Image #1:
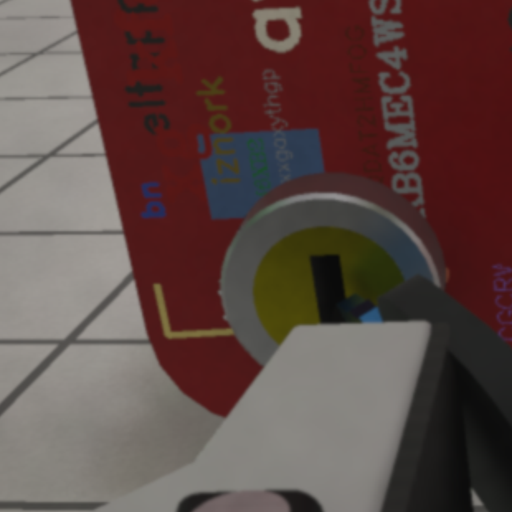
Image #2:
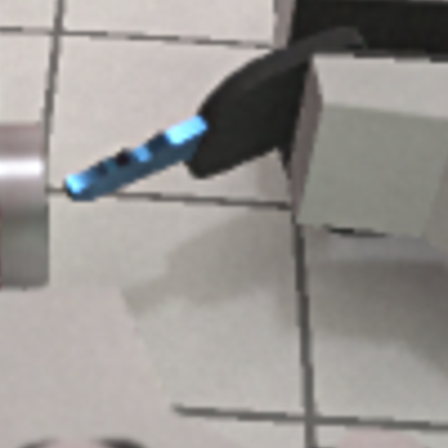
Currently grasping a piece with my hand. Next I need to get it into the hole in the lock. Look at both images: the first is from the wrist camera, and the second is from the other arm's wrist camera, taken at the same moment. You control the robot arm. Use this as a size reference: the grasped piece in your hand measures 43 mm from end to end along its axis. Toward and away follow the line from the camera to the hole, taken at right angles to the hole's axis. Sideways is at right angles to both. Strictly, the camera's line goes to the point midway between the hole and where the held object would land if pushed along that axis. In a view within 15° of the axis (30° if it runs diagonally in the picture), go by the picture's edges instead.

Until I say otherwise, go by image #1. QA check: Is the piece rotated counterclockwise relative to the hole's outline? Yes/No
Yes

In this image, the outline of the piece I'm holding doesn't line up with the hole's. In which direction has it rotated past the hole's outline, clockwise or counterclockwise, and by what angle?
Counterclockwise, 19°.

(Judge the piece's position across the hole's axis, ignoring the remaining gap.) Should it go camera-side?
No.

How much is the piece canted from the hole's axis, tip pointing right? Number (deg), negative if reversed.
-25

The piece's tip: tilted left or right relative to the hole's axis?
Left

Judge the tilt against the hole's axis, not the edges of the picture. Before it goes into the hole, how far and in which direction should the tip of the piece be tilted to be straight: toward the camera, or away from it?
13° toward the camera

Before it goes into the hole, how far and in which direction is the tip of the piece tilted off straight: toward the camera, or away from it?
13° away from the camera

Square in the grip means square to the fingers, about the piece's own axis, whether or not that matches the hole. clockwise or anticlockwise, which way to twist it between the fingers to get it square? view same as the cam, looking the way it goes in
clockwise
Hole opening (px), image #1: [331, 298]
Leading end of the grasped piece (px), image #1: [351, 309]
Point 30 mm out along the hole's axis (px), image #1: [270, 476]
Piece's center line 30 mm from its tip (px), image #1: [505, 451]
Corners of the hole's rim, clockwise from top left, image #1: [309, 255], [339, 253], [352, 340], [323, 341]
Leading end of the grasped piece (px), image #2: [68, 190]
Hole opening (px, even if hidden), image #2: [45, 204]
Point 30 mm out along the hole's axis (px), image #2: [296, 199]
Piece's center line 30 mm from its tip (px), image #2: [269, 106]
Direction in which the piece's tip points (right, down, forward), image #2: [-0.87, 0.41, -0.28]
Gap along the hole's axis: 2.9 mm
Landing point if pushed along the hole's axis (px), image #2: [44, 190]
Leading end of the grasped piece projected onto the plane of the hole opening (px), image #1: [355, 295]

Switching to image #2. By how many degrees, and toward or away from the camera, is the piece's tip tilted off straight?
20 degrees, toward the camera.

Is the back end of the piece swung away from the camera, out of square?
Yes

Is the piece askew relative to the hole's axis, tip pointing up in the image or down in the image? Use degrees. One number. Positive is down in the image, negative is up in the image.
20

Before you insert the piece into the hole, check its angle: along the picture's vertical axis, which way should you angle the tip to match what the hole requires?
Up
